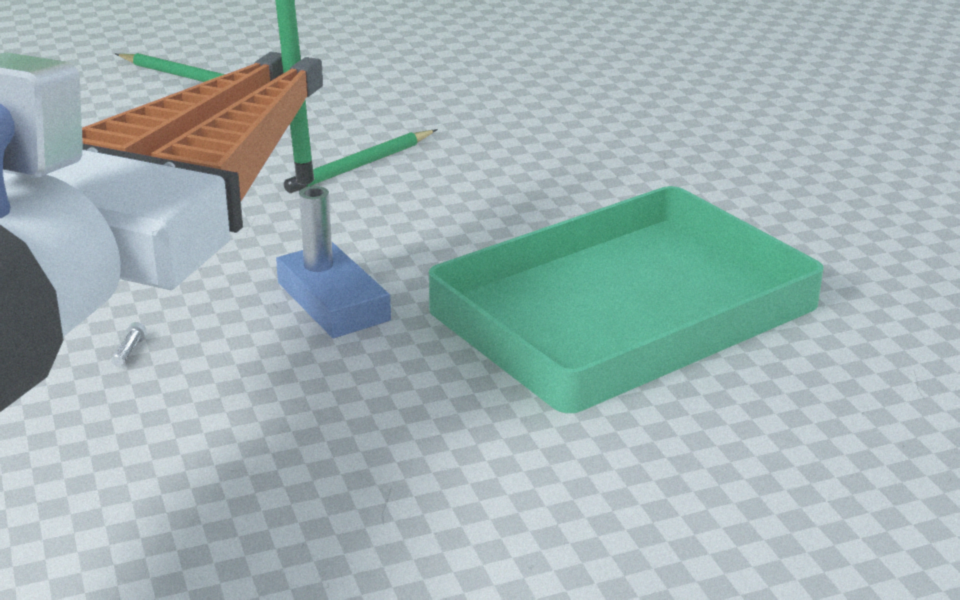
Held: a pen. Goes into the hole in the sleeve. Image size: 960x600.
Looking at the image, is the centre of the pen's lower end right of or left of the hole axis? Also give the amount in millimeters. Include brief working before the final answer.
Leading end at (305, 181), hole at (314, 192)
Gap along the axis ≈ 8.5 mm
Pushed straight in, it lands at (306, 198)
Its miss has a component of 7.8 px left
Scale that way ≈ 2.11 px/mm
Offset = 7.8 / 2.11 = 3.7 mm
So: Left, 3.7 mm

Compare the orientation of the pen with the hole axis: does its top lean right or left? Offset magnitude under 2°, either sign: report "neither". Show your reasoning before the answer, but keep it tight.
Leading end at (305, 181)
50 mm back along its center line: (294, 81)
If it were straight, that would be at (299, 82)
The difference has a component of 4.8 px left
At about 2.22 px/mm, that's 4.8 / 2.22 = 2.2 mm
Its top leans asin(2.2 / 50) = 3° that way, so its leading end points right
So: Left

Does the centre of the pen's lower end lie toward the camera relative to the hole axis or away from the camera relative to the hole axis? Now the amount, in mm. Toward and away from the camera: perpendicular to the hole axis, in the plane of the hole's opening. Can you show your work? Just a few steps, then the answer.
Leading end at (305, 181), hole at (314, 192)
Gap along the axis ≈ 8.5 mm
Pushed straight in, it lands at (306, 198)
Its miss has a component of 5.1 px toward the camera
Scale that way ≈ 0.94 px/mm
Offset = 5.1 / 0.94 = 5.4 mm
So: Toward, 5.4 mm
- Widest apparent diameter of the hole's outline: 19 px
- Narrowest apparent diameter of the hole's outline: 9 px
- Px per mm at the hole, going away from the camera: 0.9
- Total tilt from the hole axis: 3°
